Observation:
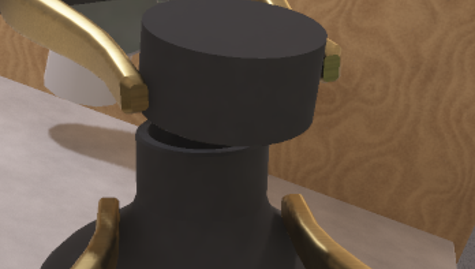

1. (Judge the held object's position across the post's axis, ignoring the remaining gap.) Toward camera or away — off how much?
14.3 mm toward the camera.

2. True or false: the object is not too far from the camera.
True

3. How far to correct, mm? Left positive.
4.4 mm

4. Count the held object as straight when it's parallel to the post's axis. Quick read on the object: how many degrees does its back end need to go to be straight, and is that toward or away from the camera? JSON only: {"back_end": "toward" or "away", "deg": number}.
{"back_end": "away", "deg": 6.1}

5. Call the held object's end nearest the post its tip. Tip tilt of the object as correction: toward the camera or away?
As correction, the tip should be tilted 6.1° toward the camera.

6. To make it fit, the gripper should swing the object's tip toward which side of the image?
Right
